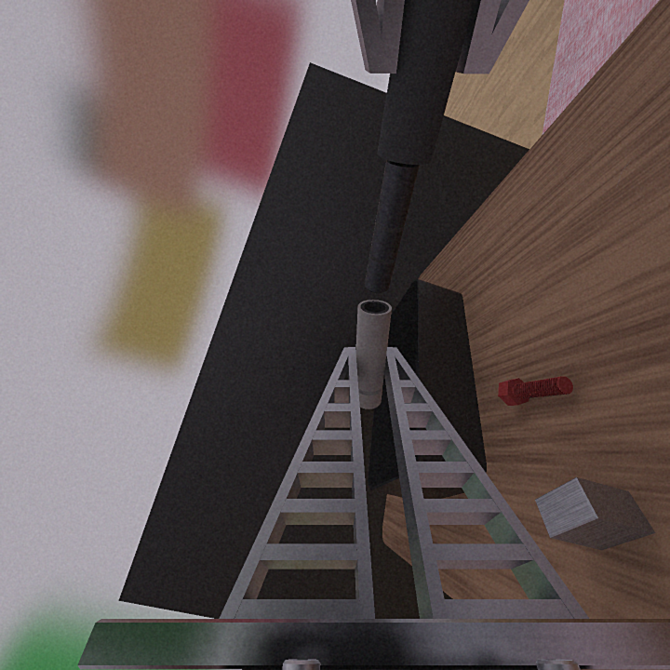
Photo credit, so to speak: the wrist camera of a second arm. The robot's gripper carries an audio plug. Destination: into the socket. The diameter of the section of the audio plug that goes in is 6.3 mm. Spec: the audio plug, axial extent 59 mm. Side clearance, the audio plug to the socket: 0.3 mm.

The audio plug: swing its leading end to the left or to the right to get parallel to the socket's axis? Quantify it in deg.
6 degrees right
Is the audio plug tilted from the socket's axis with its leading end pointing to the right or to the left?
Left
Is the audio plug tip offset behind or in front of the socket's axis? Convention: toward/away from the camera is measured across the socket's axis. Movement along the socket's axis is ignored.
In front
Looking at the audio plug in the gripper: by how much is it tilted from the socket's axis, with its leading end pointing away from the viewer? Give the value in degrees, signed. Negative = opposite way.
11
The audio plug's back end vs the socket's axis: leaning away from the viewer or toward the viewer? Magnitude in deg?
11 degrees toward
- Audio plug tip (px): [376, 288]
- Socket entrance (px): [374, 307]
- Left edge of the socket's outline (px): [363, 306]
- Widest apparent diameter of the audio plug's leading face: 17 px
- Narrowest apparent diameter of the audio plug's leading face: 10 px
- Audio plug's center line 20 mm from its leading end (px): [392, 210]
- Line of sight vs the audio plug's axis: 56 degrees
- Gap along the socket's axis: 11.8 mm
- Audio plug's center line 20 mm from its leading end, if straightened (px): [382, 204]
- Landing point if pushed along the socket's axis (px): [372, 327]
